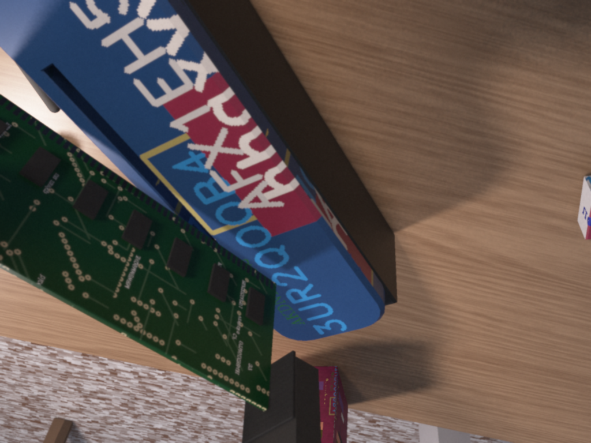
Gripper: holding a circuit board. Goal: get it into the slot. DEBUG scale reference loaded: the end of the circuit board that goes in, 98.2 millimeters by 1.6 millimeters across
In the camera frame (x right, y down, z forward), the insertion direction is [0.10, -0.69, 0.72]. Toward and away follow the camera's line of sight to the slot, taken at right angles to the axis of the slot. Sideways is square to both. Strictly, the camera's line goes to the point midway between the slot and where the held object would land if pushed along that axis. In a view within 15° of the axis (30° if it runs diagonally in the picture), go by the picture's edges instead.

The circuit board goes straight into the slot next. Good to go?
Not yet. Swing the circuit board's rear end 7.3° further from the camera, pivoting on its leading end. Twist it 16.0° clockwise, as seen from its rear end. Shift the circuit board 6.9 mm to the right and 1.8 mm further from the camera. Then slide it straight in.
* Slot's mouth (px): (175, 204)
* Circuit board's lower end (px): (151, 199)
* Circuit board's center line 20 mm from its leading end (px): (133, 244)
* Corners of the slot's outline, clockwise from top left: (44, 73), (54, 67), (267, 297), (259, 300)
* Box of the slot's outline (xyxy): [44, 67, 267, 300]
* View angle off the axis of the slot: 45.8°
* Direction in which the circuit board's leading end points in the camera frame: [0.02, -0.62, 0.79]
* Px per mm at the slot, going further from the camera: 2.3
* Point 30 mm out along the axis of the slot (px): (144, 281)
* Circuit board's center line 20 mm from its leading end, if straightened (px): (128, 249)
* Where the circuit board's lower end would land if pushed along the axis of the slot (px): (154, 191)
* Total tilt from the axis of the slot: 7.5°
